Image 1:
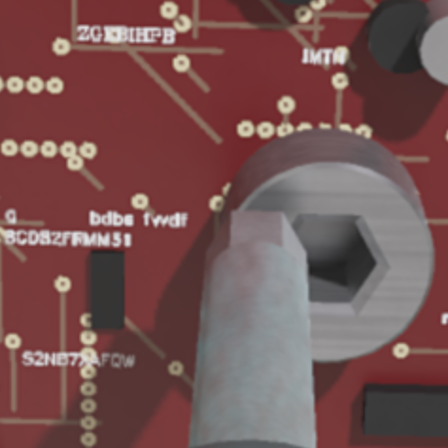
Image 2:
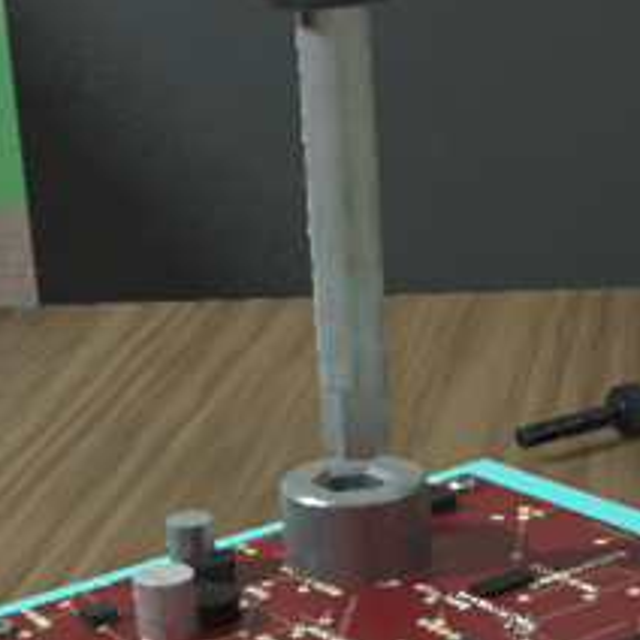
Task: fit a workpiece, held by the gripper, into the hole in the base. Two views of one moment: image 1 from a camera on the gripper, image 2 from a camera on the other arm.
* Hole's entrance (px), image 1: [327, 266]
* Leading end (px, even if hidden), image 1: [256, 250]
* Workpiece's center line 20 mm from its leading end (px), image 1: [254, 336]
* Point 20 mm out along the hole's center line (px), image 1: [340, 350]
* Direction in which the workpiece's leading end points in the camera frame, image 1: [0.01, -0.39, 0.92]
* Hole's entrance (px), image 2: [352, 477]
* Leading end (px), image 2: [358, 451]
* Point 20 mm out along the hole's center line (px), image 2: [342, 335]
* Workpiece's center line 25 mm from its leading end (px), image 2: [347, 266]
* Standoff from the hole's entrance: 6.2 mm
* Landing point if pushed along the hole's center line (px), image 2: [361, 496]
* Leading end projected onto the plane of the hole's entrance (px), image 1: [255, 226]
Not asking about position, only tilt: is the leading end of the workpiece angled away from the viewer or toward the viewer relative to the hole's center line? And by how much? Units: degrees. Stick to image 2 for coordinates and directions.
1.3 degrees away
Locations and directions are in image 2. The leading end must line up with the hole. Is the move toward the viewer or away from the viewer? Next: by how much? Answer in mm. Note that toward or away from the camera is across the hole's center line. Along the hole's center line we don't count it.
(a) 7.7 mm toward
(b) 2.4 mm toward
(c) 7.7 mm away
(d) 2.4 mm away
c
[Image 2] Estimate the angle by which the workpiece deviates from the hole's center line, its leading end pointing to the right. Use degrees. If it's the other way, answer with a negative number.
-0.8
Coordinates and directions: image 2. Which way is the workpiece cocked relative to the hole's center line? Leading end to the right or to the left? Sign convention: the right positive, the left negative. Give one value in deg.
-0.8
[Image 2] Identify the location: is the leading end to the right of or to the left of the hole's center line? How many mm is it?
1.0 mm right
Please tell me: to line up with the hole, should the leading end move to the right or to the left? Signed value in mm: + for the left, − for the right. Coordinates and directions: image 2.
+1.0
